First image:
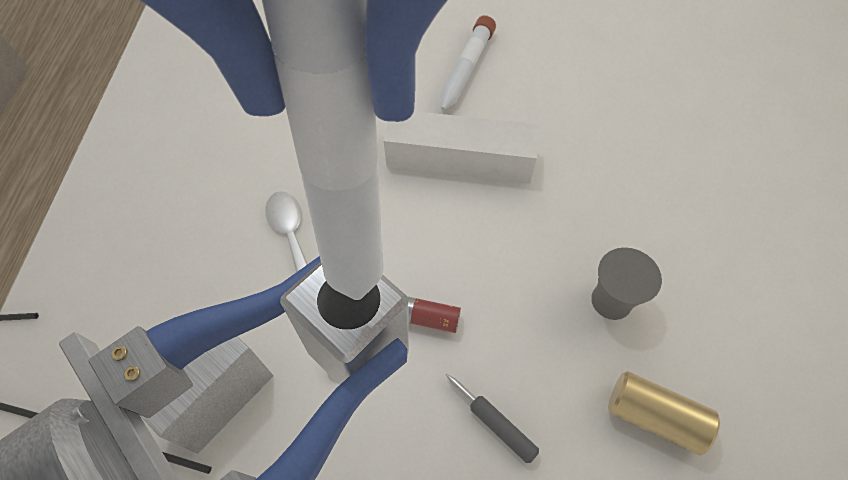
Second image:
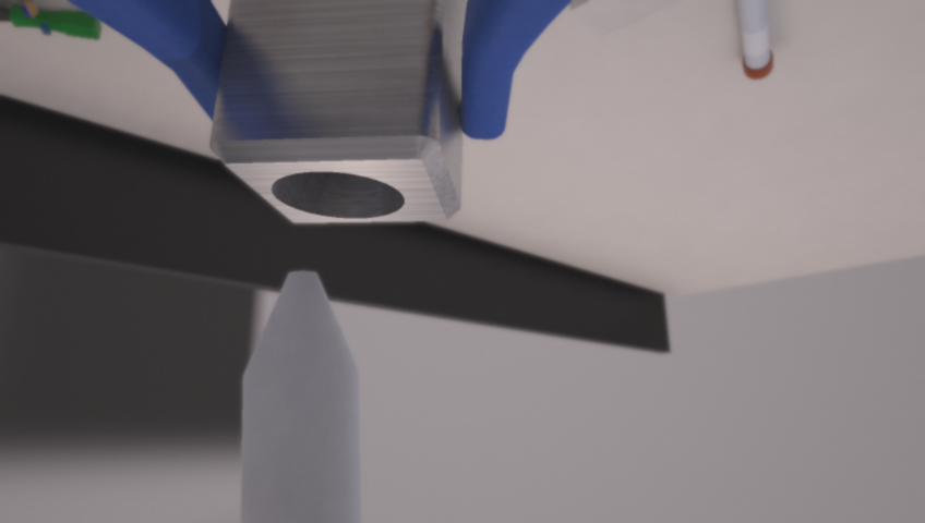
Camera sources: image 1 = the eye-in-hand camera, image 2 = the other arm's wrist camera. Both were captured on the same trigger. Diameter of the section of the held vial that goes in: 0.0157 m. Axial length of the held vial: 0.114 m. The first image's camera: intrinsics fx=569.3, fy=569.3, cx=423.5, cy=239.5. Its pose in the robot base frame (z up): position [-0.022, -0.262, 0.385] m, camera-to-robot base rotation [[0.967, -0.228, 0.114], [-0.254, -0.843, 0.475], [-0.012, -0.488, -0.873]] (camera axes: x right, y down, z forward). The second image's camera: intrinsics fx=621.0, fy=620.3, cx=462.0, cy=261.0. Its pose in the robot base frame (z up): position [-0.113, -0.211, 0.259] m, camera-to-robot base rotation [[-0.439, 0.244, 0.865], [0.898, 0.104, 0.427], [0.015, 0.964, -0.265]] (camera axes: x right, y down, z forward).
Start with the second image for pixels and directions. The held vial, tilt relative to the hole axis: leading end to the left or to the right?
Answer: left

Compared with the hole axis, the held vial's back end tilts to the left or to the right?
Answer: right

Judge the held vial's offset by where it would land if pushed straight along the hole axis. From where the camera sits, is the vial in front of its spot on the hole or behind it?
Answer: behind

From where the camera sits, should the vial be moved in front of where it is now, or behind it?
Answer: in front

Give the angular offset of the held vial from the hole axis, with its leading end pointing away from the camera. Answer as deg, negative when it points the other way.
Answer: -3
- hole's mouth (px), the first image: [348, 299]
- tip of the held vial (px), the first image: [357, 293]
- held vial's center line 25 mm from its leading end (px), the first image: [350, 245]
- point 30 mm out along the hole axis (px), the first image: [337, 255]
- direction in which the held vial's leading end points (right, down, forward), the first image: [-0.03, 0.56, 0.83]
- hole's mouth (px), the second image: [339, 197]
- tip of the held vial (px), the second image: [302, 273]
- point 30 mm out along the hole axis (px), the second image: [322, 407]
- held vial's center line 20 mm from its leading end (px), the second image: [302, 416]
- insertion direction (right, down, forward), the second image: [0.03, -0.97, 0.26]
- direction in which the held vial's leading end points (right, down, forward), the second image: [-0.05, -0.98, 0.18]
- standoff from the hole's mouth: 11.4 mm
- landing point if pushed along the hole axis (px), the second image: [309, 198]
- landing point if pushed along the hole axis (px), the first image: [360, 308]

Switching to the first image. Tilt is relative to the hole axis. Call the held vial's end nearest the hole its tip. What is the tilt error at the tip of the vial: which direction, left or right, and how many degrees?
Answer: Left, 2°
